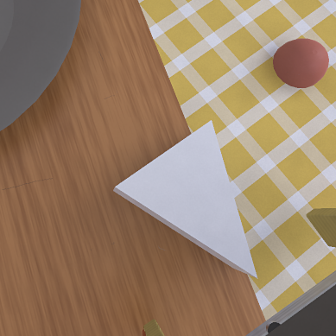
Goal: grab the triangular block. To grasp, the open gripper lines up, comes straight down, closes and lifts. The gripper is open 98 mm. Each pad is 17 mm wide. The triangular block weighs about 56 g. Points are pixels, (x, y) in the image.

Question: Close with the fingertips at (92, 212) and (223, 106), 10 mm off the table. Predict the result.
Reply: It's held firmly, and lifts cleanly.
